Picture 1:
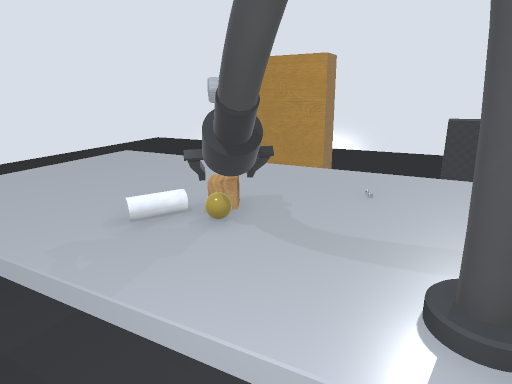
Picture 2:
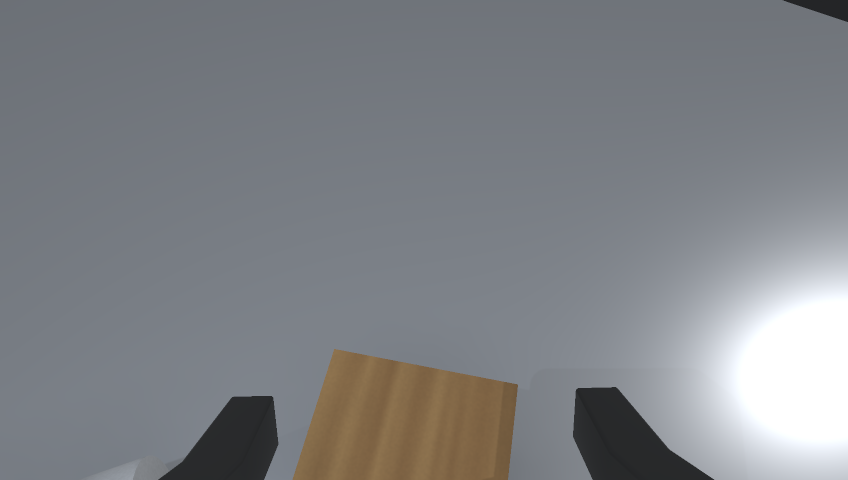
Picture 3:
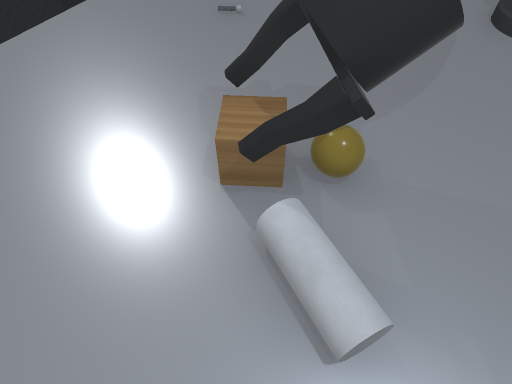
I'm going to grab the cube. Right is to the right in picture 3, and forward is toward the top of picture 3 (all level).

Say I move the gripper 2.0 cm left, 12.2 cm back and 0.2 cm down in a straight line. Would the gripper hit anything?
Yes
